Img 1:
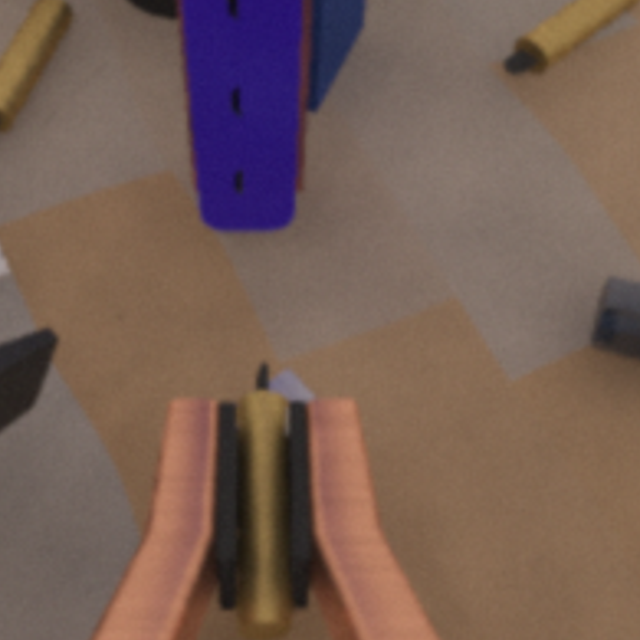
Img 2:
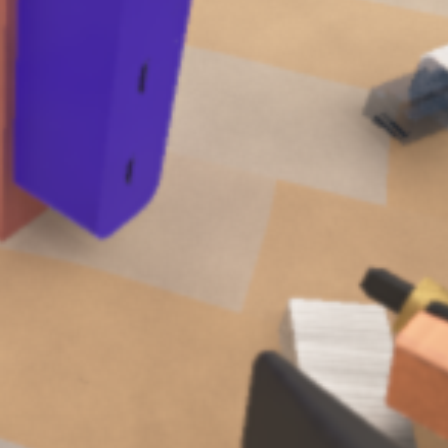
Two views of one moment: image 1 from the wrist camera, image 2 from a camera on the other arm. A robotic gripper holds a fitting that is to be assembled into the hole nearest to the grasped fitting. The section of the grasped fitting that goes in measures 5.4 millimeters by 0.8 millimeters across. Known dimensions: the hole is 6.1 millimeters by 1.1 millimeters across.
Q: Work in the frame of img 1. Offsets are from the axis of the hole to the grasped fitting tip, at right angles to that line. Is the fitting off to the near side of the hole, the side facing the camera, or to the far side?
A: near
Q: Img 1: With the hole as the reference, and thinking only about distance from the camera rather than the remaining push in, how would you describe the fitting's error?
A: Closer to the camera than the target
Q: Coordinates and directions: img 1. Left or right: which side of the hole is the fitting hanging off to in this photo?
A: right
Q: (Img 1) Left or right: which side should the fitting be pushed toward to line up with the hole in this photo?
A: left
